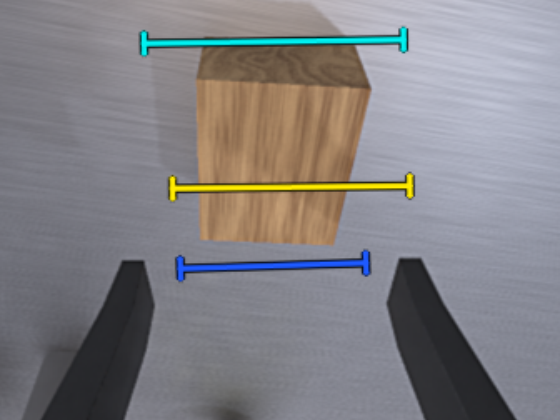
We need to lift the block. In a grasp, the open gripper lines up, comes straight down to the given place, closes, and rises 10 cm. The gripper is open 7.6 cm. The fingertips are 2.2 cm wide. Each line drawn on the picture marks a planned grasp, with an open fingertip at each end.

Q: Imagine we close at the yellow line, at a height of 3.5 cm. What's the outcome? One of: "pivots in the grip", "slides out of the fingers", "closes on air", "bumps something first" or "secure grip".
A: closes on air
